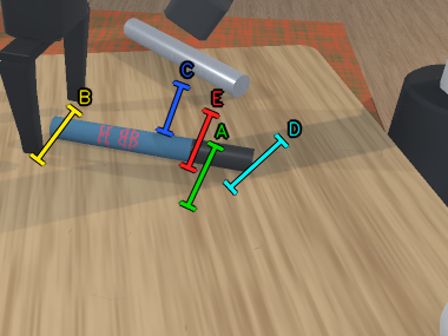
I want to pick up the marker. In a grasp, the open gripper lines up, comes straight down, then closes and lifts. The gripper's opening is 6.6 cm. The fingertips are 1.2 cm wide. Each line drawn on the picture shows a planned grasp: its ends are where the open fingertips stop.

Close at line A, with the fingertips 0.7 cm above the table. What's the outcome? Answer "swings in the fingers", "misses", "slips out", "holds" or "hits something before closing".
holds
